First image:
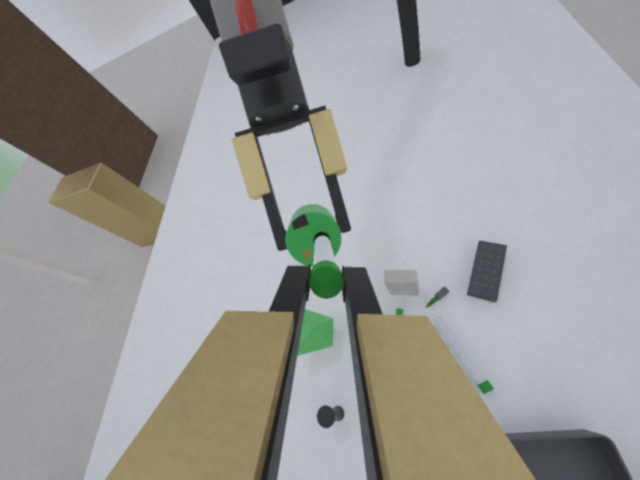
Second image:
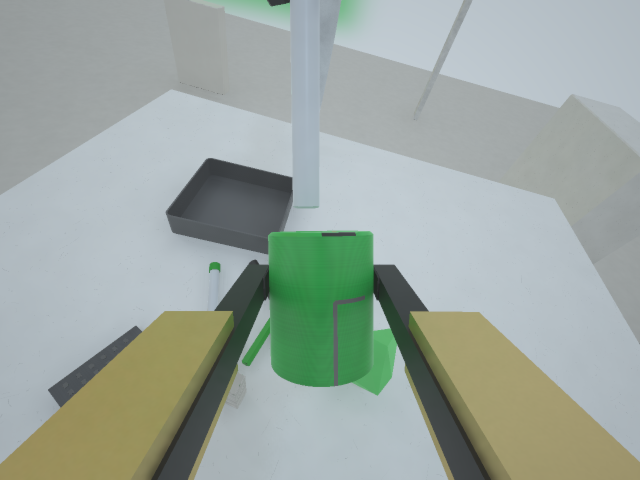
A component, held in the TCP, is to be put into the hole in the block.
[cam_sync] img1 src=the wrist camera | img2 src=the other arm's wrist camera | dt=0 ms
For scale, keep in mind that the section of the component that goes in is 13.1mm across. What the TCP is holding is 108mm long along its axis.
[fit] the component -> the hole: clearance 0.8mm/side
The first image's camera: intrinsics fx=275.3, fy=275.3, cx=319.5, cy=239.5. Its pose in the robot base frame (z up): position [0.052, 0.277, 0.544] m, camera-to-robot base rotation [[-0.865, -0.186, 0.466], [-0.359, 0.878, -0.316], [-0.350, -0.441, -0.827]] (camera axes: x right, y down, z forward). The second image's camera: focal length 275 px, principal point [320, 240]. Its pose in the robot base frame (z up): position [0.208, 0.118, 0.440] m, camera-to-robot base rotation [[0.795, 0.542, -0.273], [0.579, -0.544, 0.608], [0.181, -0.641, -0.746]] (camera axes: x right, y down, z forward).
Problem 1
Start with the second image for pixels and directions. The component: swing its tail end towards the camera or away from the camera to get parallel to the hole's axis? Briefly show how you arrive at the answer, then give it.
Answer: If it were straight, the component would be seen about 94° from end-on
It's seen about 88° from end-on
Its tail end leans 94 - 88 = 6° towards the camera, so its tip points away from the camera
Final answer: away
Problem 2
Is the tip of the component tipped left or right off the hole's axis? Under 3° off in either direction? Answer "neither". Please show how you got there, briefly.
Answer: Tip at [306, 207]
50 mm back along its center line: [305, 99]
If it were straight, that would be at [304, 103]
The difference has a component of 0.6 px right
At about 2.12 px/mm, that's 0.6 / 2.12 = 0.3 mm
Its tail end leans asin(0.3 / 50) = 0° that way
Final answer: neither
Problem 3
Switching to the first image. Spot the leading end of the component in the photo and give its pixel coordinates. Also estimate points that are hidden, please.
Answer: [322, 243]
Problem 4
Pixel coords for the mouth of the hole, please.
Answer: [321, 239]
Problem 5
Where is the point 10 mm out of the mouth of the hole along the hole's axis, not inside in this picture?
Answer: [322, 242]
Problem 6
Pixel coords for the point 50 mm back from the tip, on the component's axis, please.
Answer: [323, 256]
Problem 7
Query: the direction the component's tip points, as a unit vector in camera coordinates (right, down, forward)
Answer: [-0.01, -0.15, 0.99]
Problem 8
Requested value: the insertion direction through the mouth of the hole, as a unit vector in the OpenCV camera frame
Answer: [-0.05, -0.24, 0.97]
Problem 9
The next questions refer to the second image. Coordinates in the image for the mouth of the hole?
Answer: [306, 231]
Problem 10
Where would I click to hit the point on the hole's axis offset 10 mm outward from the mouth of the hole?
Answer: [306, 211]
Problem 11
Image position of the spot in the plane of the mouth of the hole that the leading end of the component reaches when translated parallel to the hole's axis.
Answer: [306, 231]
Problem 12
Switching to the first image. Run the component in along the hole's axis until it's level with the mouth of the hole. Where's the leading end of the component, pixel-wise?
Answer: [321, 240]
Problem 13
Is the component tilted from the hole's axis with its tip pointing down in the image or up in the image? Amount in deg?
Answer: down, 5°
